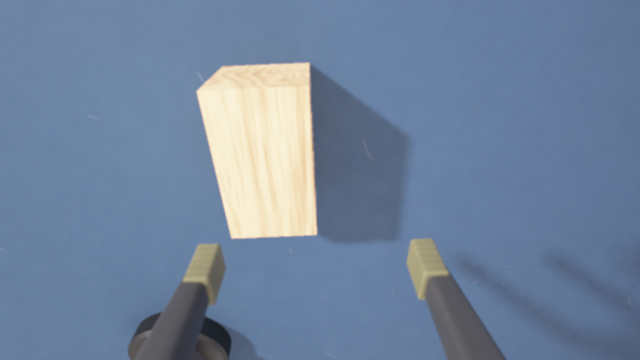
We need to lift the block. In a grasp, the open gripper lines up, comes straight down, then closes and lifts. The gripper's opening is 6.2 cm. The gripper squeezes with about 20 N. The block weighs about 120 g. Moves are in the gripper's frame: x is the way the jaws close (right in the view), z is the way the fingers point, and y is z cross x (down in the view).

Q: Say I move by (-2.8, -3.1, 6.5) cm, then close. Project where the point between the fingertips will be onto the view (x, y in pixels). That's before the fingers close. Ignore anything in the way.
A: (252, 104)

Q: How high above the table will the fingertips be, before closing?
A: 4.3 cm

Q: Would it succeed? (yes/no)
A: yes

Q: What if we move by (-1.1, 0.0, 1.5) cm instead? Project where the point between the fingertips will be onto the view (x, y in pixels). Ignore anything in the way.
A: (286, 226)

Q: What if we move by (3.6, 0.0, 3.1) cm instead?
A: (401, 199)
